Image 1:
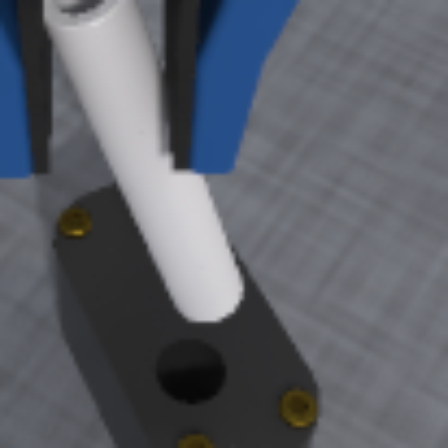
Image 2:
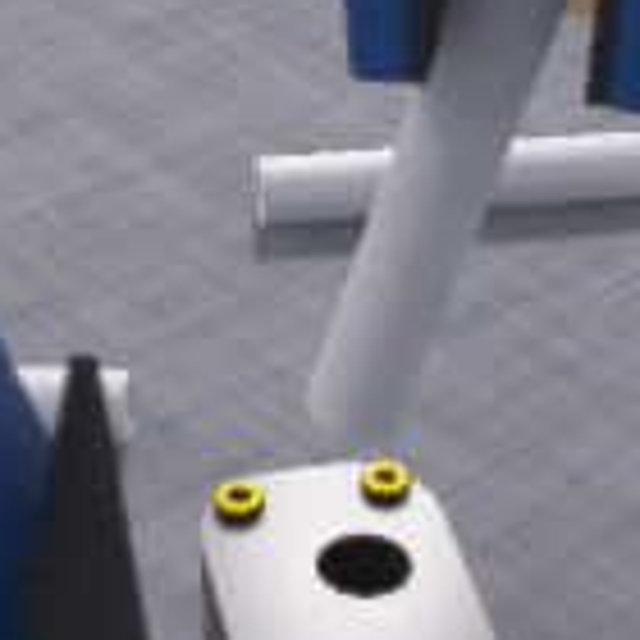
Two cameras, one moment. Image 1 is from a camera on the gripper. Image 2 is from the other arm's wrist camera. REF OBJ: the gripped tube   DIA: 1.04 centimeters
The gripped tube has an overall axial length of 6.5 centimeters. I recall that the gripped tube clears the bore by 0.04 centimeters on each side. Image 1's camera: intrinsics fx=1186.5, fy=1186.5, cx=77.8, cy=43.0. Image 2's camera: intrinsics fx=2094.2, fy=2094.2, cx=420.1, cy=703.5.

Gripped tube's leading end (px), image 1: (207, 290)
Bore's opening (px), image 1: (190, 370)
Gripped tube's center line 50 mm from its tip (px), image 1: (118, 78)
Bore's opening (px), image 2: (364, 565)
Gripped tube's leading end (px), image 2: (353, 411)
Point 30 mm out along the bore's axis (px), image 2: (373, 347)
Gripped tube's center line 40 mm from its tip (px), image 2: (475, 86)
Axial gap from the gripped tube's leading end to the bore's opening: 22.2 mm
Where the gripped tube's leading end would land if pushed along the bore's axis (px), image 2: (348, 569)
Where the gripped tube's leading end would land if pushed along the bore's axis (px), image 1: (200, 364)
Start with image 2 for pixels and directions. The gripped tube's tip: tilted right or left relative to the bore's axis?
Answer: Left
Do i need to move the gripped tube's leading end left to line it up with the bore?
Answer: No
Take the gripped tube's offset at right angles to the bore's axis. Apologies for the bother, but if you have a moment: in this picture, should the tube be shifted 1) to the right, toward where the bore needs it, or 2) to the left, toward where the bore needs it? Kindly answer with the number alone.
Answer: 1
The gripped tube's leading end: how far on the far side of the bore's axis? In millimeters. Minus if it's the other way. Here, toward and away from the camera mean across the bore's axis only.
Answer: -0.8
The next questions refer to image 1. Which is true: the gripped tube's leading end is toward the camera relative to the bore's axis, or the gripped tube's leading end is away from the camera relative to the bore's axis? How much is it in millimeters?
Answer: Away, 1.3 mm
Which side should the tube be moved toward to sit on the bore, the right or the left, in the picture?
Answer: left
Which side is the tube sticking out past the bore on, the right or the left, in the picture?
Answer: right
